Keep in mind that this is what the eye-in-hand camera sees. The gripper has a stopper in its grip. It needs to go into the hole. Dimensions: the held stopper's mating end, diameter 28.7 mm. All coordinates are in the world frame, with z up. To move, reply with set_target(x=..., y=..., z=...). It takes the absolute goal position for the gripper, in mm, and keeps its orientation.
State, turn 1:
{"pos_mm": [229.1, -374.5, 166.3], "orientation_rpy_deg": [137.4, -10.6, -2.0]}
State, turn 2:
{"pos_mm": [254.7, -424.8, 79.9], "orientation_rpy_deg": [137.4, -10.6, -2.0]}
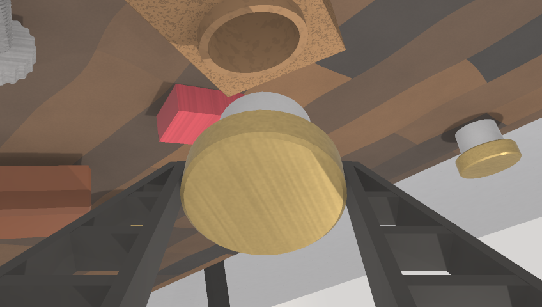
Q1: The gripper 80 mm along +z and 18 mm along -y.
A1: set_target(x=254.7, y=-442.8, z=159.9)

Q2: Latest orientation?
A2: [137.4, -10.6, -2.0]

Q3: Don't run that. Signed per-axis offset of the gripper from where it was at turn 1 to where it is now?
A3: [25.6, -50.3, -86.4]
